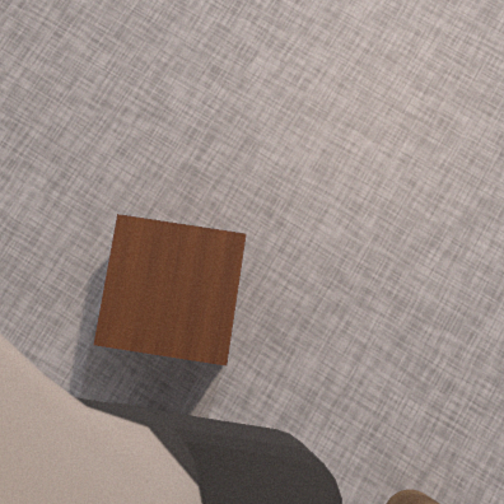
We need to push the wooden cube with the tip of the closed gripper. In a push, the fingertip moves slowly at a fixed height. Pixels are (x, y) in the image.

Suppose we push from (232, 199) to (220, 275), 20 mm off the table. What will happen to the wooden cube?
It slides, and turns clockwise by about 10° (seen from above).
